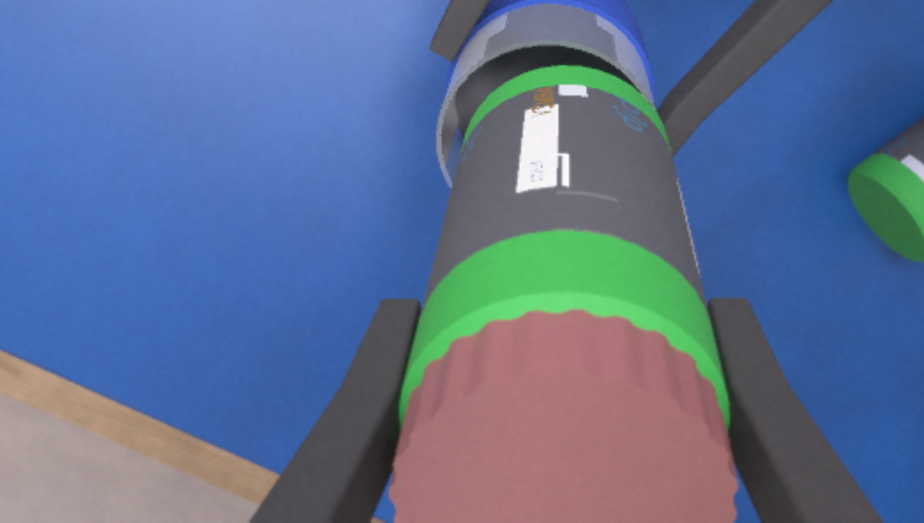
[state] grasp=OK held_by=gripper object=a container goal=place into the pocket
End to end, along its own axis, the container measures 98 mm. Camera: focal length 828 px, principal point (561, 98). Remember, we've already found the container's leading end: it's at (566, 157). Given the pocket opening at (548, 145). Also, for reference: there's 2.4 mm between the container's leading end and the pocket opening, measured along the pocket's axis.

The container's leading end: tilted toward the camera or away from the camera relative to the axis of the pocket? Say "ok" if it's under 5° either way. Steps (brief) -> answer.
If it were straight, the container would be seen about 28° from end-on
It's seen about 29° from end-on
Its rear end leans 29 - 28 = 1° away from the camera, so its leading end points toward the camera
Final answer: ok

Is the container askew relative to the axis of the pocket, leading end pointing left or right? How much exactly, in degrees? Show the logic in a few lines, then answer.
Leading end at (566, 157)
50 mm back along its center line: (565, 286)
If it were straight, that would be at (566, 281)
The difference has a component of 1.4 px left
At about 5.3 px/mm, that's 1.4 / 5.3 = 0.3 mm
Its rear end leans asin(0.3 / 50) = 0° that way
Final answer: 0°

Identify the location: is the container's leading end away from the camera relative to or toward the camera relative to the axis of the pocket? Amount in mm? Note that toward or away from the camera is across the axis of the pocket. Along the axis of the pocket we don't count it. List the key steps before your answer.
Leading end at (566, 157), pocket at (548, 145)
Gap along the axis ≈ 2.4 mm
Pushed straight in, it lands at (566, 152)
Its miss has a component of 6.9 px away from the camera
Scale that way ≈ 3.63 px/mm
Offset = 6.9 / 3.63 = 1.9 mm
Final answer: away, 1.9 mm

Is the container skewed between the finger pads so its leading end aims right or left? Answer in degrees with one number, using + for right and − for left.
0
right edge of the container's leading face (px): (660, 159)
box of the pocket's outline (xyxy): [441, 45, 655, 236]
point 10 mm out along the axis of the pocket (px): (547, 165)
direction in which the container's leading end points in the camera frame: [0.01, -0.42, 0.91]
